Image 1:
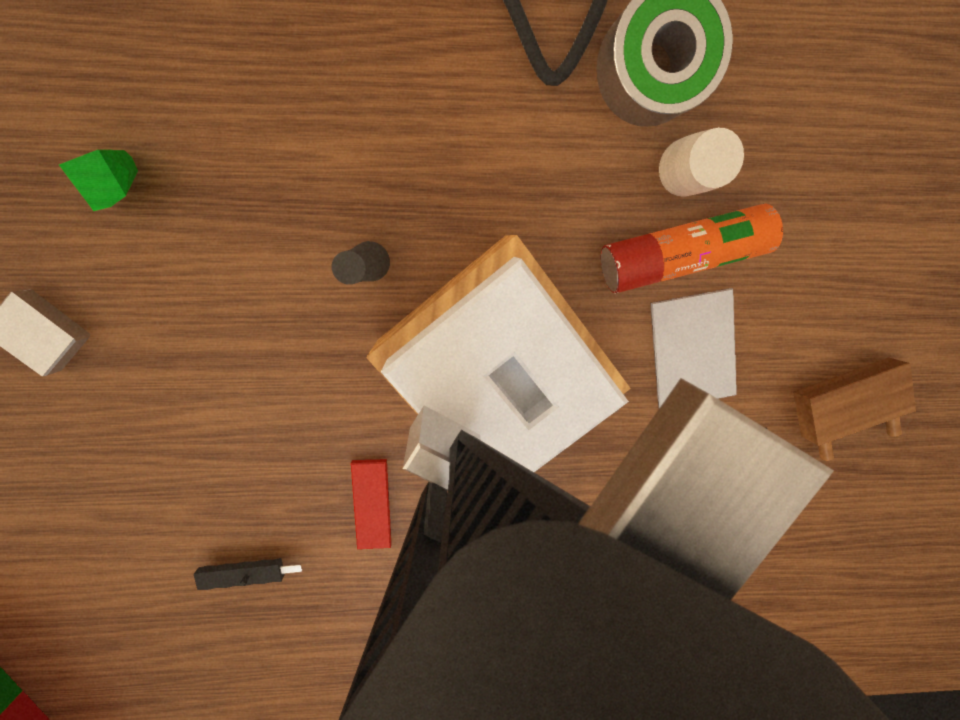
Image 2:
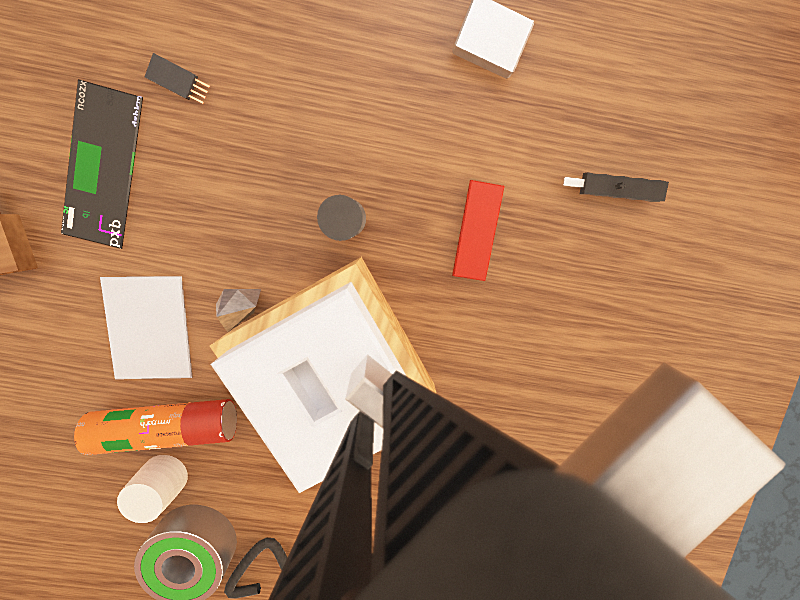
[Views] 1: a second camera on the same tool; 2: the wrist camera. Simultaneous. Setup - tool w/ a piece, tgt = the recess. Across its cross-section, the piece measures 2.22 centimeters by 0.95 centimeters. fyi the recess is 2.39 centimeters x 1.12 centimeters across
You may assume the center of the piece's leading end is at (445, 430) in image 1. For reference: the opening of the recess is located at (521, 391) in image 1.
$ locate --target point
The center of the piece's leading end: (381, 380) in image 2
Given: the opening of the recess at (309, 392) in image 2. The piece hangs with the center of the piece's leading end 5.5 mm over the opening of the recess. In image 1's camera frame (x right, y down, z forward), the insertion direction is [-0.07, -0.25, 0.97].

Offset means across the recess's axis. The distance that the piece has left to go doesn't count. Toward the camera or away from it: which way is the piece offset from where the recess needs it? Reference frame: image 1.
Away
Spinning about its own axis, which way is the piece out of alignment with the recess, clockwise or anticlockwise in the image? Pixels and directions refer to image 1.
It's out anticlockwise.
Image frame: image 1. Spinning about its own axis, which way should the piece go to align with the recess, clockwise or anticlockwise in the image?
It should go clockwise.
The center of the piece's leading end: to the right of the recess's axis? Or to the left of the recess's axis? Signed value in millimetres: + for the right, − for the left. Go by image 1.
-29.0
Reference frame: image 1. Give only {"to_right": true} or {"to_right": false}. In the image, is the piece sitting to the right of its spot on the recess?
{"to_right": false}
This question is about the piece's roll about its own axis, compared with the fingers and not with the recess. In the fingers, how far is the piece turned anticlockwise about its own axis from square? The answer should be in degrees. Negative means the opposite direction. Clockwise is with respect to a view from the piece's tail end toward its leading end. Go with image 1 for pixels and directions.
0
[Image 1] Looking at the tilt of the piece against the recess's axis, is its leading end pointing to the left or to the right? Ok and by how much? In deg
1 degree right
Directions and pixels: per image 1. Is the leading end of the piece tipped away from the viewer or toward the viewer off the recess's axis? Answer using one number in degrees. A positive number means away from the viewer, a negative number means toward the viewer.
-3
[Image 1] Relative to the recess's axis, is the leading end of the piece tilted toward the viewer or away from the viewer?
Toward
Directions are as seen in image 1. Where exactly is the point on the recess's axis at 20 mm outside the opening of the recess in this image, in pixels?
(531, 411)
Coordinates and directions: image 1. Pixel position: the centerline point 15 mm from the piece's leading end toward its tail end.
(445, 450)
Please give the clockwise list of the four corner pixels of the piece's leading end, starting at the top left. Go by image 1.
(424, 407), (476, 434), (465, 452), (413, 425)
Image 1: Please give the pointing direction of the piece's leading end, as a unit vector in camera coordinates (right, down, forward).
[-0.06, -0.29, 0.95]
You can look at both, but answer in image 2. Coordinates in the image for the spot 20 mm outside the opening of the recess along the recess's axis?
(299, 415)
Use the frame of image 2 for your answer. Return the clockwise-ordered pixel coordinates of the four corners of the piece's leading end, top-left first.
(367, 356), (408, 389), (395, 404), (354, 371)
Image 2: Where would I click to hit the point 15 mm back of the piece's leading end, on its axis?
(381, 394)
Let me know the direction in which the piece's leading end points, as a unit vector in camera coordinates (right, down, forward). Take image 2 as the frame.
[-0.05, -0.15, 0.99]
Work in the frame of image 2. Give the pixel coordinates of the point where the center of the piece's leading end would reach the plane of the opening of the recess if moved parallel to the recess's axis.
(382, 375)
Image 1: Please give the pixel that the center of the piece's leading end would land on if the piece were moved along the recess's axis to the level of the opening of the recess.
(445, 424)
